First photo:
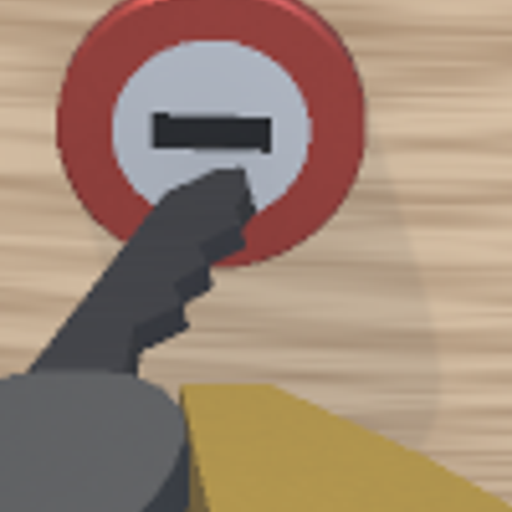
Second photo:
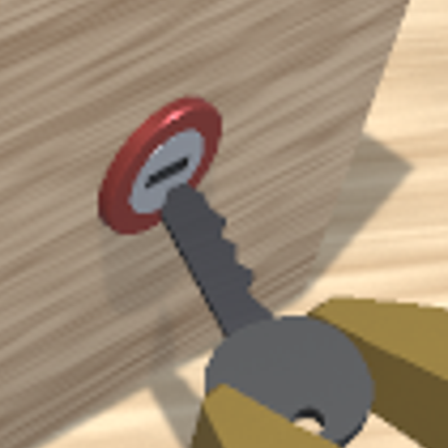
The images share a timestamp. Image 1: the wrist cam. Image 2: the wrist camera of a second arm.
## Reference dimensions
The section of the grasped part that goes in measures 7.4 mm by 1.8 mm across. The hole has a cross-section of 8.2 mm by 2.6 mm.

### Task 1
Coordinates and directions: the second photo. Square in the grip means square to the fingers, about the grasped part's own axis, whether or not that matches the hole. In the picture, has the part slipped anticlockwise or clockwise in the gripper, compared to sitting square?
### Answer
anticlockwise
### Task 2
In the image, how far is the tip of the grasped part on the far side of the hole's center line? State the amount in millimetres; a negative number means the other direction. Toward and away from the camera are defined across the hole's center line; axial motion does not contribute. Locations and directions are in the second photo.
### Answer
3.2
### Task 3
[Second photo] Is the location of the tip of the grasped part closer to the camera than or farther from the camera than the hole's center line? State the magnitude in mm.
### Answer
Farther, 3.2 mm
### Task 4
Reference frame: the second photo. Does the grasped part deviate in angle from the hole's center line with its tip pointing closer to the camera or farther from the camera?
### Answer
Farther
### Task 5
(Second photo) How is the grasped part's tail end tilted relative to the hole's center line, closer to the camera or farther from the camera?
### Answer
Closer
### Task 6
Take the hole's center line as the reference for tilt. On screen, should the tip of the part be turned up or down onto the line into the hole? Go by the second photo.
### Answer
down
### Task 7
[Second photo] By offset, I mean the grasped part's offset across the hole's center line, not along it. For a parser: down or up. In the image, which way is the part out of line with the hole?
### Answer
down
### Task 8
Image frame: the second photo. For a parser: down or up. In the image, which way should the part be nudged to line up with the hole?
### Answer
up
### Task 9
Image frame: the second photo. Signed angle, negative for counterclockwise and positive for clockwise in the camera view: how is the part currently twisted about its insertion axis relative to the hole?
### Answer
-16.7°
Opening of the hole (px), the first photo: (210, 132)
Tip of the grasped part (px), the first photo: (232, 179)
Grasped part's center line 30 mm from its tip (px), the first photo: (42, 443)
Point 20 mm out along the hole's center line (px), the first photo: (201, 263)
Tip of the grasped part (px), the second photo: (176, 188)
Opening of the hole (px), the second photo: (167, 172)
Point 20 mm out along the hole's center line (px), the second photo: (275, 255)
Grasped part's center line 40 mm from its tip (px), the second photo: (304, 421)
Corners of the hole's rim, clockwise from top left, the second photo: (147, 176), (190, 154), (186, 168), (143, 190)
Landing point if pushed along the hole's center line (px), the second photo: (170, 184)
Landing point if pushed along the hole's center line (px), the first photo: (232, 172)
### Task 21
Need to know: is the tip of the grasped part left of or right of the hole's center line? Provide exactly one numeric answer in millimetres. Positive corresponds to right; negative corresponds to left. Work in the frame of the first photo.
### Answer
1.6
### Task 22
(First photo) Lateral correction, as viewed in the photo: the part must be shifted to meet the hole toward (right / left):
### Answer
Left
